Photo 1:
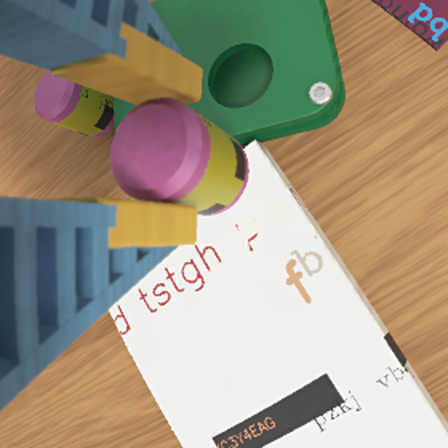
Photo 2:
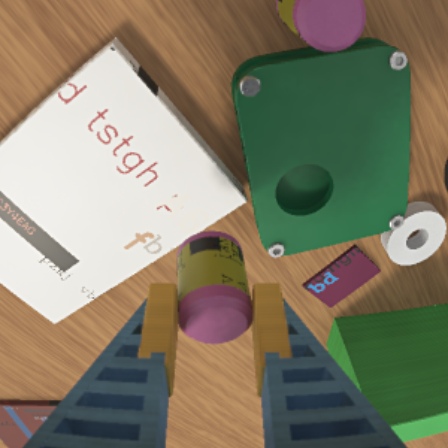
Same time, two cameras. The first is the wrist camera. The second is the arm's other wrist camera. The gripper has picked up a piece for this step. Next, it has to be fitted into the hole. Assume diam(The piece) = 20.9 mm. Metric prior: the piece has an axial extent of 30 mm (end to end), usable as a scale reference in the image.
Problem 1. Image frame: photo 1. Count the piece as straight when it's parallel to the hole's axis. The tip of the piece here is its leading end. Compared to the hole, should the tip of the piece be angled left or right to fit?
Right.
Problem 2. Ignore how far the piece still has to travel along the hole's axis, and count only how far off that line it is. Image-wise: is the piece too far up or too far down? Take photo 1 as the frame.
Too far down
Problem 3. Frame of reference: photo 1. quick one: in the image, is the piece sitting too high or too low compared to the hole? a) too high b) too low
b
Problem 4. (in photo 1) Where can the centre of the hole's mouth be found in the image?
[239, 74]
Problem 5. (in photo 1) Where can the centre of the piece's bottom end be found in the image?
[212, 174]
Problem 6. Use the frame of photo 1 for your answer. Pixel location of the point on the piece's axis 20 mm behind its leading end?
[173, 157]
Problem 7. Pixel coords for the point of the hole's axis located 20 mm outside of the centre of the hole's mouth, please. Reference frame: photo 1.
[210, 48]
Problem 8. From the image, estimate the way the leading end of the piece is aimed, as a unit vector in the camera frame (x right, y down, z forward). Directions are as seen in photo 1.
[0.27, 0.09, 0.96]
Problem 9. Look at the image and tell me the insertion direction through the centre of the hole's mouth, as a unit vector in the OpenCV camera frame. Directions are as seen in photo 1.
[0.33, 0.10, 0.94]
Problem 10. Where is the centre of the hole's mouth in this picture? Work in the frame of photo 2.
[304, 190]
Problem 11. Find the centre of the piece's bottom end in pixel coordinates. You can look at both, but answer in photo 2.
[209, 251]
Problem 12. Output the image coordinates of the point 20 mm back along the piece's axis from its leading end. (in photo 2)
[214, 298]
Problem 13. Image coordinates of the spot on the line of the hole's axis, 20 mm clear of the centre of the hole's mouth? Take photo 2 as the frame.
[319, 222]
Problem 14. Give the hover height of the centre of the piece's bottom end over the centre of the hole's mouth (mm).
24.6 mm
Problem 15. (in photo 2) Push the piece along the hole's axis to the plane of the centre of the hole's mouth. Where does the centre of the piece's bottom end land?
[204, 209]
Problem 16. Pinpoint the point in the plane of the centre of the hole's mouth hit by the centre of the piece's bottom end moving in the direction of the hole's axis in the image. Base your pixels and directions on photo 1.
[250, 191]
